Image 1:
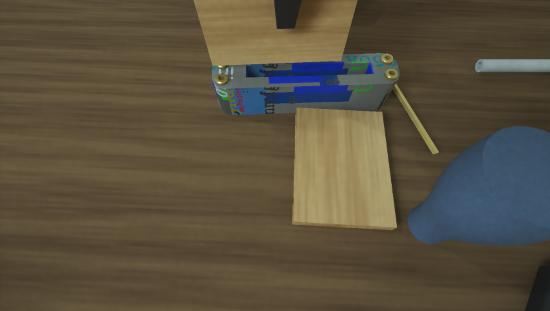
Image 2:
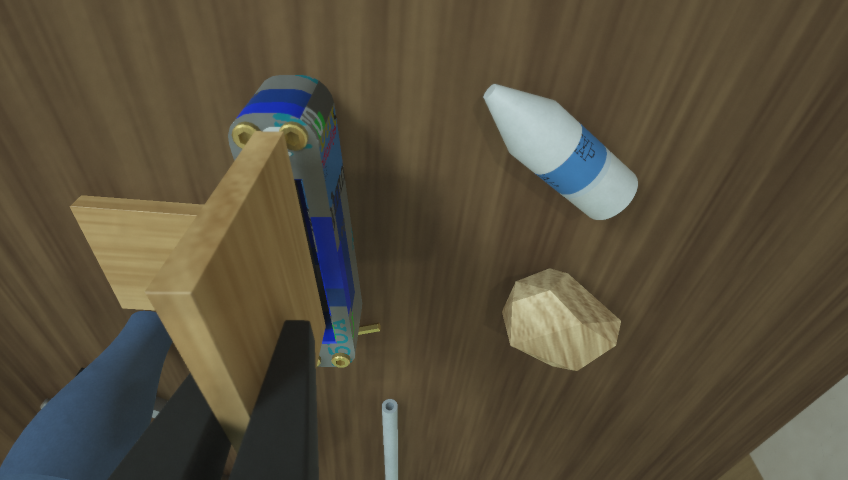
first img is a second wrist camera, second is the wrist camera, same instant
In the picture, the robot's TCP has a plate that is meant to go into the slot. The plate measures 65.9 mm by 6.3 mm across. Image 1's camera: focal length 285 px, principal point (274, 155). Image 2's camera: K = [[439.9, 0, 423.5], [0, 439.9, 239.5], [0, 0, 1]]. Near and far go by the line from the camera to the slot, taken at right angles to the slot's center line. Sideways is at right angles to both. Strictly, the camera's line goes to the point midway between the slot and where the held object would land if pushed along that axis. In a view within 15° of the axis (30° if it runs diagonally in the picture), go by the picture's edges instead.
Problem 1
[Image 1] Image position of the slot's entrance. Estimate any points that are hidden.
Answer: (309, 69)
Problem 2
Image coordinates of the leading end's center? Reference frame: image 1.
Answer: (276, 58)
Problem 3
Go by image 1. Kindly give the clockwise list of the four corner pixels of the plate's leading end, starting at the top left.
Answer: (213, 56), (339, 52), (340, 61), (212, 66)
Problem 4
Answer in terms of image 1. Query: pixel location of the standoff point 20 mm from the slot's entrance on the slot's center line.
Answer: (314, 39)
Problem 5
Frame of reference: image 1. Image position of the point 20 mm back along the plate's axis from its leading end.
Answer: (276, 26)
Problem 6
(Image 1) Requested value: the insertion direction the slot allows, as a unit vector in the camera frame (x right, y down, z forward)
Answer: [-0.01, 0.43, 0.90]
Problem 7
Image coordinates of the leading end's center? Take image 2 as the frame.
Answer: (296, 245)
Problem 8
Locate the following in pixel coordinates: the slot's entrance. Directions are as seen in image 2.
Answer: (307, 275)
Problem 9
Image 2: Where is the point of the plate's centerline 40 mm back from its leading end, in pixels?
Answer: (250, 375)
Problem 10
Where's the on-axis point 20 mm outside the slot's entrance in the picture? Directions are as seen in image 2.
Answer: (293, 327)
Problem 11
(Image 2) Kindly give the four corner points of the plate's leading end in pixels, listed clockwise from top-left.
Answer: (255, 130), (283, 130), (325, 325), (305, 325)
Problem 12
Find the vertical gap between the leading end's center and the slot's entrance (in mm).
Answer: 6.7 mm
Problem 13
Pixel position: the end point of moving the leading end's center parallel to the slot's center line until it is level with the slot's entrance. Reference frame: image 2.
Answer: (302, 229)
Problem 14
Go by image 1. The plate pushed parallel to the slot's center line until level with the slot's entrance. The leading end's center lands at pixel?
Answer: (276, 68)
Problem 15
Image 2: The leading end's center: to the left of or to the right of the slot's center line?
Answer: Left
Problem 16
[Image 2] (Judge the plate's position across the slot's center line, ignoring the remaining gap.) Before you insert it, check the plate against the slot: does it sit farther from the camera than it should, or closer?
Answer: Closer
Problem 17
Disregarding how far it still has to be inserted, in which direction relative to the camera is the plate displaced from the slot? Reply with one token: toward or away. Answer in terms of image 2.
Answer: toward
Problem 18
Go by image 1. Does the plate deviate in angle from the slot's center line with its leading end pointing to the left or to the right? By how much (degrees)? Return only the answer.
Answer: Right, 1.0°
